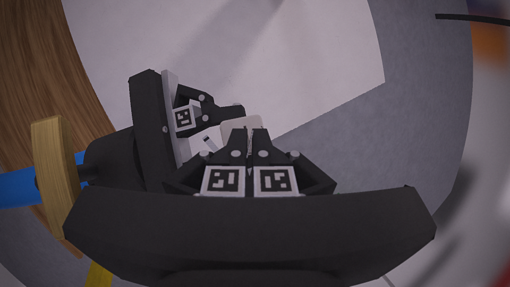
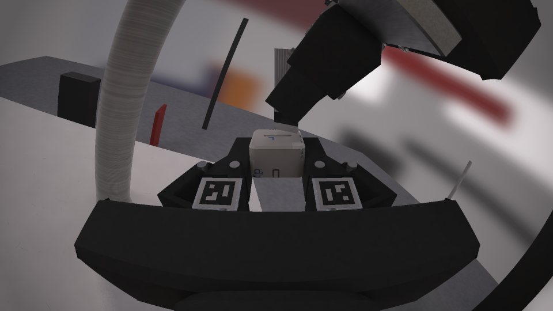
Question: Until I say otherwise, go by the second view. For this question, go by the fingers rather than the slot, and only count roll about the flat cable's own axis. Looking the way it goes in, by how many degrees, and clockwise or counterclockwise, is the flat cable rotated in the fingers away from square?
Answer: It's rotated 12° clockwise away from square.
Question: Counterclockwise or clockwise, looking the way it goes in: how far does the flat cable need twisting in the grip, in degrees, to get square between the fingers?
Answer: counterclockwise, 12 degrees
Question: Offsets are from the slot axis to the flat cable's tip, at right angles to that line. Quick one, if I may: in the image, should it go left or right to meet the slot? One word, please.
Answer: left
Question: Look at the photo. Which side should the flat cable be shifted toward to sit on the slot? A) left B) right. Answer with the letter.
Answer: A
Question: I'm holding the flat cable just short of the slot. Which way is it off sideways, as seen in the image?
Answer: Right.
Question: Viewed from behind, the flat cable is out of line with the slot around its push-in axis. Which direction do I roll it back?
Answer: Counterclockwise
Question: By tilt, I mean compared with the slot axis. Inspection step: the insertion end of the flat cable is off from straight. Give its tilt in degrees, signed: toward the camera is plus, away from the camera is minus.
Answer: -9°
